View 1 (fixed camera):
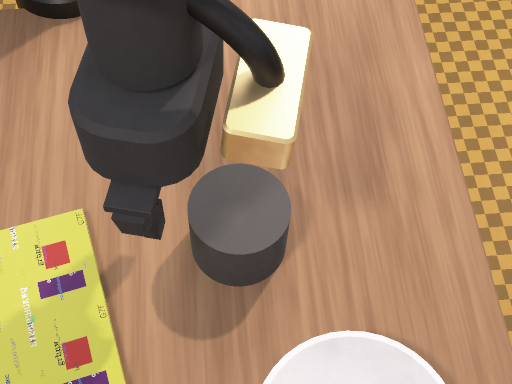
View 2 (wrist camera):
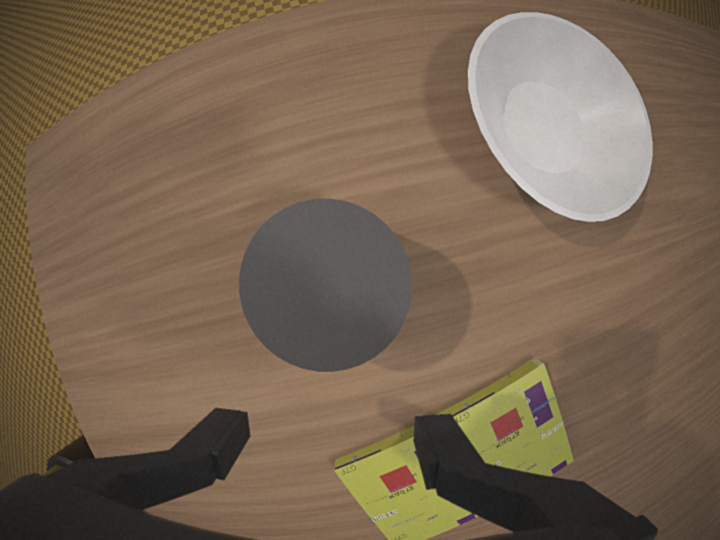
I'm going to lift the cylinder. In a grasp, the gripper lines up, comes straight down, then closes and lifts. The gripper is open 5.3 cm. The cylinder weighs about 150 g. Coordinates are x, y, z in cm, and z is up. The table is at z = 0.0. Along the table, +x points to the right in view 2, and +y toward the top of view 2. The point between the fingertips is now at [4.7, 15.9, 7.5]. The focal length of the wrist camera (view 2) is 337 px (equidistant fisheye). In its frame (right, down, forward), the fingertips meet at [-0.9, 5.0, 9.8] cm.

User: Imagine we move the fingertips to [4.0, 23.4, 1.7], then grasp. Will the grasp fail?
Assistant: Yes.
